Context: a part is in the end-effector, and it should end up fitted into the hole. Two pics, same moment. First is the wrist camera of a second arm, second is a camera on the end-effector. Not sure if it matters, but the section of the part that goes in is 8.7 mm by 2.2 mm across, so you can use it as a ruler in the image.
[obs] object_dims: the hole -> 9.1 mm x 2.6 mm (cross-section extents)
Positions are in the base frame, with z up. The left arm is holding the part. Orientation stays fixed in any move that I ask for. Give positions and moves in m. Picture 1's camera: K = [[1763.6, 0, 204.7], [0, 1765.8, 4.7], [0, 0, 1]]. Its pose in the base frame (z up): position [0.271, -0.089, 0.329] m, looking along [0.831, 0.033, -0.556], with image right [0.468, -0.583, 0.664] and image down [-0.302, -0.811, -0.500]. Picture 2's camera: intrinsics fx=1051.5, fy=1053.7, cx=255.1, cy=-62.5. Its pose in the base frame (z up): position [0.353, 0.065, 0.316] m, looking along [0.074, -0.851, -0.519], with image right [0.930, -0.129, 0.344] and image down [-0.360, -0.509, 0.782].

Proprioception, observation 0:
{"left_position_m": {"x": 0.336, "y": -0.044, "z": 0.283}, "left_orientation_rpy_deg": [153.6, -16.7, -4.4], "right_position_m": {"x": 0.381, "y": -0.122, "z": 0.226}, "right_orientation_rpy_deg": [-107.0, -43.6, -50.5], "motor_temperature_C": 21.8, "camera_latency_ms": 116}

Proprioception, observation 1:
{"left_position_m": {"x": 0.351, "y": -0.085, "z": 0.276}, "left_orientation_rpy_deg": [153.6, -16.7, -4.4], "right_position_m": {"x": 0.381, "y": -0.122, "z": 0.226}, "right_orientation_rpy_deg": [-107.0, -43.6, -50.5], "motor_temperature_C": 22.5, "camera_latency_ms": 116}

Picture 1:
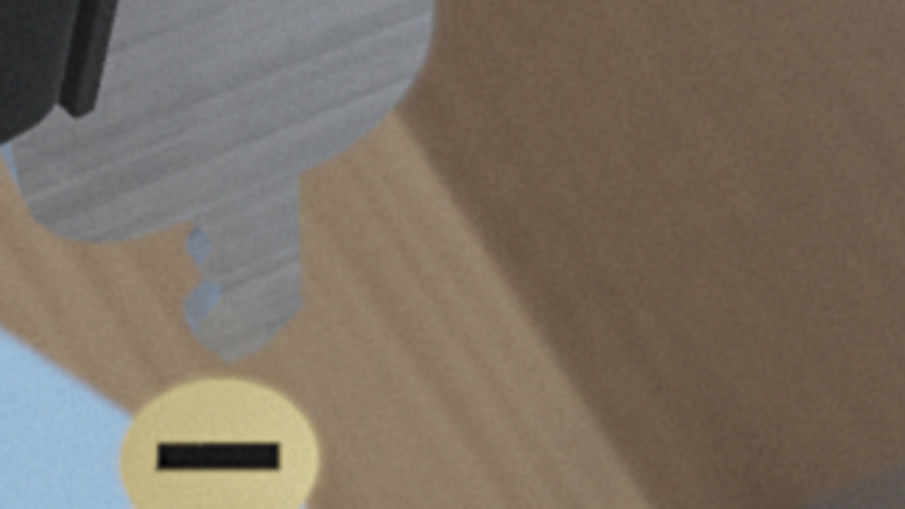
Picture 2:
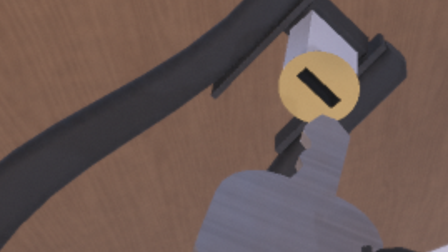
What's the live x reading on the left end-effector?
0.351 m
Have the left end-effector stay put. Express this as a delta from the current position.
{"x": 0.000, "y": 0.000, "z": 0.000}
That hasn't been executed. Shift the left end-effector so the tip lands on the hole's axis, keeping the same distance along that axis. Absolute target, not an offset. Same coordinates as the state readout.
{"x": 0.349, "y": -0.084, "z": 0.275}
